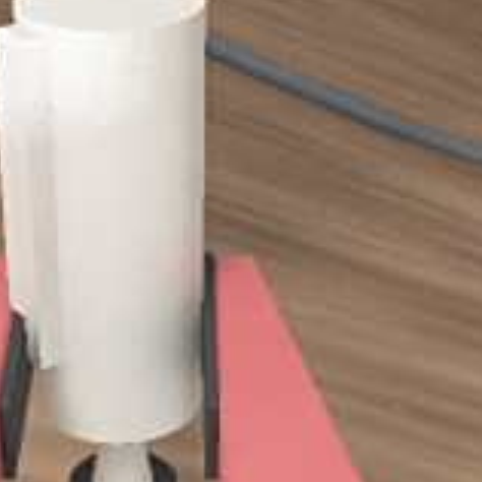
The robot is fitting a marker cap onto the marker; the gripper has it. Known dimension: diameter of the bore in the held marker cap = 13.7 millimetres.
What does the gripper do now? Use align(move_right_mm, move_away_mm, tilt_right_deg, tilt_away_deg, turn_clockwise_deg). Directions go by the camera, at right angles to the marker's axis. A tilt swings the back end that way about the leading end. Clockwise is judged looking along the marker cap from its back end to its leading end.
align(0.0, 0.0, 0, 0, 0)
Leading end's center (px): (120, 398)
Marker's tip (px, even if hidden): (121, 430)
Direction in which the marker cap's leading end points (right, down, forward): [0.00, 0.86, 0.51]
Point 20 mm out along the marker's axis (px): (116, 258)
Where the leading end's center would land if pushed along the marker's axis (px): (121, 430)
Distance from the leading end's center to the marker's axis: 0 mm
